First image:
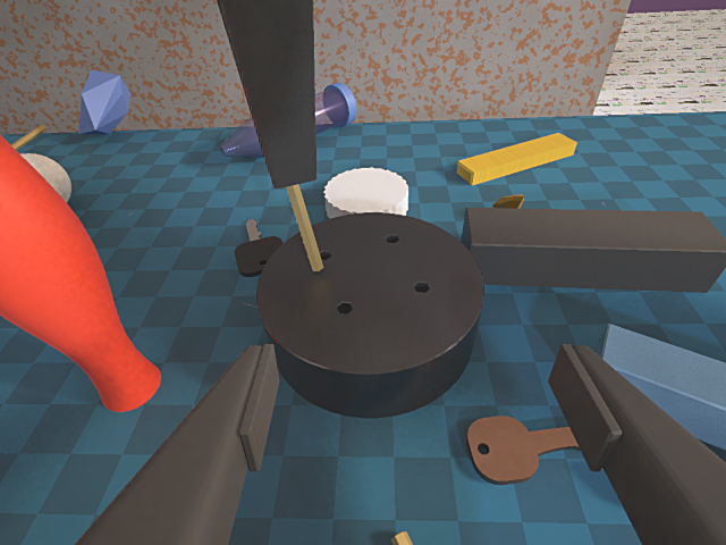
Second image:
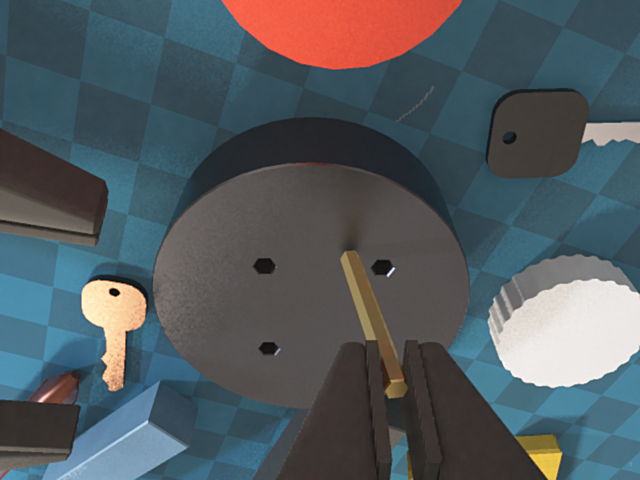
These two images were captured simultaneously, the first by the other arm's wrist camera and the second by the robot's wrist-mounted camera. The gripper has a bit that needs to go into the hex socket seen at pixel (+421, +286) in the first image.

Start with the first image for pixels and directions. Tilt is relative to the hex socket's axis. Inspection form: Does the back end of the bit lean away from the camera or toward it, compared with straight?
The back end leans 6° away from the camera.
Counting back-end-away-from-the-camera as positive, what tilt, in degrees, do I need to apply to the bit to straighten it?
-6 degrees
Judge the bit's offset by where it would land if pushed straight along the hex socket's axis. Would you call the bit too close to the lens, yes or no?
No
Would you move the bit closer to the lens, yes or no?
Yes
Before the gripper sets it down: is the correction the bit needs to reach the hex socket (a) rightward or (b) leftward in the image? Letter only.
a
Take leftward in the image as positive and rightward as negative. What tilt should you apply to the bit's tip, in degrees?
7°
